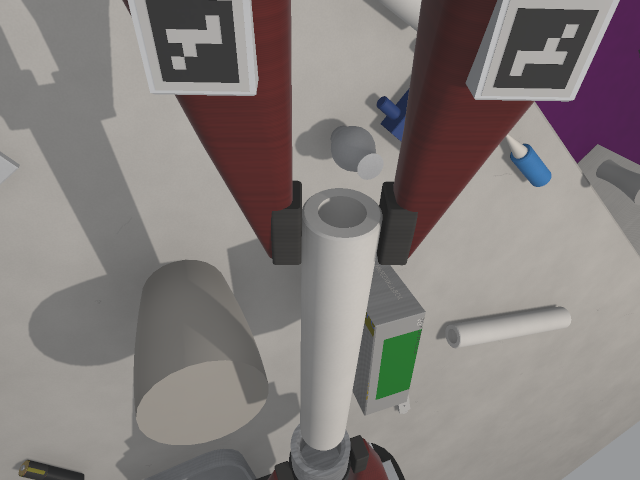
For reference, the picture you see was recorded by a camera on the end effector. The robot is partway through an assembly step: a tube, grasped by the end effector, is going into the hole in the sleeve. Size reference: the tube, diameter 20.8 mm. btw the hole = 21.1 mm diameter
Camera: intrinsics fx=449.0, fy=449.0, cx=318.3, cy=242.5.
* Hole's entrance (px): [320, 443]
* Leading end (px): [322, 427]
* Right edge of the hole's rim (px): [341, 445]
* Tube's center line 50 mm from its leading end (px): [327, 371]
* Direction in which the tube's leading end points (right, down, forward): [-0.03, 0.71, 0.70]
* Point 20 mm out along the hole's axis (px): [321, 427]
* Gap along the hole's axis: 26.0 mm
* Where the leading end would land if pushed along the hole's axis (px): [321, 449]
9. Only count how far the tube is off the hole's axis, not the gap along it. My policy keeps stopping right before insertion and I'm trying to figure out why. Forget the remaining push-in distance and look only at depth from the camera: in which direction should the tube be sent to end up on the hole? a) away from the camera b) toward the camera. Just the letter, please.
a
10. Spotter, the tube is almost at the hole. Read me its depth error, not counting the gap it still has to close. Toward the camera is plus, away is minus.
+2.6 mm
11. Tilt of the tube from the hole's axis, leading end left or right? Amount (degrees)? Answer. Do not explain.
Left, 1°
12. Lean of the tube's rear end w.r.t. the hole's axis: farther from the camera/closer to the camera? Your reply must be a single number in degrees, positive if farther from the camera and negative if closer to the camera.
0
